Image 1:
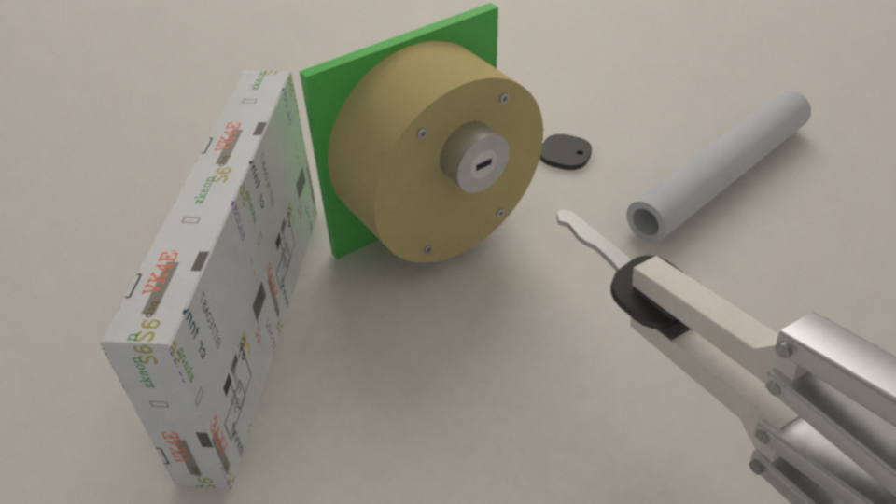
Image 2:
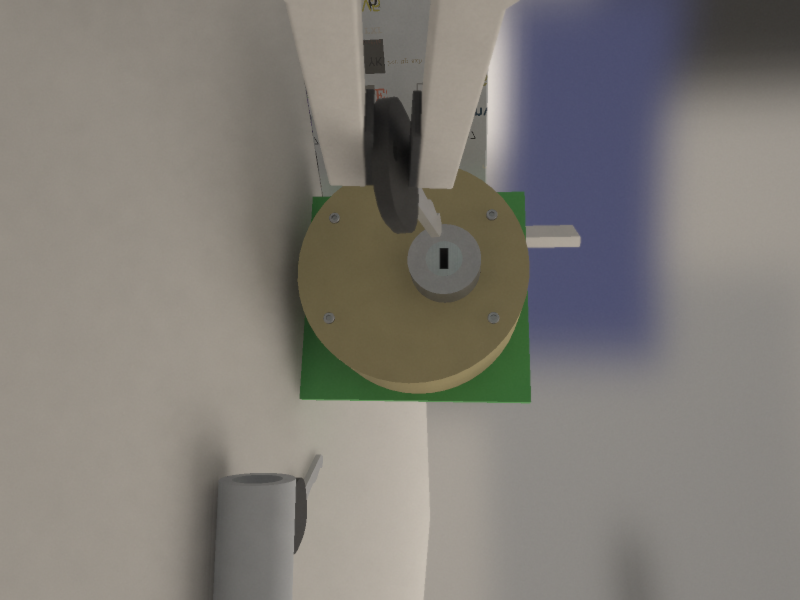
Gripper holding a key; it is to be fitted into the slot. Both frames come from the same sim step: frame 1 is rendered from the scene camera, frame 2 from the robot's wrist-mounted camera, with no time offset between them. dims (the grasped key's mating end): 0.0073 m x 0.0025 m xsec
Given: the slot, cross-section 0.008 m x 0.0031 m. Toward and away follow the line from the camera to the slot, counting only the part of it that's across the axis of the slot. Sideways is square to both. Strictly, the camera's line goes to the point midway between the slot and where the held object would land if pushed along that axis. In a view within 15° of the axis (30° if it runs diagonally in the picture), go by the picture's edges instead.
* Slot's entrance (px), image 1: (483, 164)
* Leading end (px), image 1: (559, 213)
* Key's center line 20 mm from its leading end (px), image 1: (598, 245)
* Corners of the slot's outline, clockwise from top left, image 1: (476, 165), (491, 157), (491, 164), (476, 171)
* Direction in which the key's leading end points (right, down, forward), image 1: [-0.65, -0.61, 0.46]
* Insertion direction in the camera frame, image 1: [-0.58, -0.55, 0.60]
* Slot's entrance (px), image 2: (444, 258)
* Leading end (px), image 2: (437, 227)
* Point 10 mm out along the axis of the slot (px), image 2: (442, 249)
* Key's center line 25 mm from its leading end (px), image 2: (418, 199)
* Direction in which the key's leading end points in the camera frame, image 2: [0.25, 0.17, 0.95]
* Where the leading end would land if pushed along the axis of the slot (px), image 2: (443, 269)
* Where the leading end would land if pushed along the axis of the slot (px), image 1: (492, 161)
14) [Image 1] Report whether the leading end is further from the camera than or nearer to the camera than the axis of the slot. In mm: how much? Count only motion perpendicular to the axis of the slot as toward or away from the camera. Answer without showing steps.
3 mm further
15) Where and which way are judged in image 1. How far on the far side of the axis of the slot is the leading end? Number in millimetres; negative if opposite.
3
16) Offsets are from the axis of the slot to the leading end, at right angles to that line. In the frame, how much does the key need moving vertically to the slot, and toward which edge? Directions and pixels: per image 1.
3 mm, toward the bottom edge
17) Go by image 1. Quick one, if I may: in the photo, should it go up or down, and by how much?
Down, 3 mm
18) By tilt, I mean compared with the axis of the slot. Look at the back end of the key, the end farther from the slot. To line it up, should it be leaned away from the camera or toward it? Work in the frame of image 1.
Toward it
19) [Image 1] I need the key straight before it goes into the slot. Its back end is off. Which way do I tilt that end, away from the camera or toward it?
Toward the camera.
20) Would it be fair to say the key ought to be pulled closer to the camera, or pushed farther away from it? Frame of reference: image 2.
pushed
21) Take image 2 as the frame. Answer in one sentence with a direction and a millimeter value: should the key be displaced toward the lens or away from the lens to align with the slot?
It should be displaced 4 mm away from the lens.
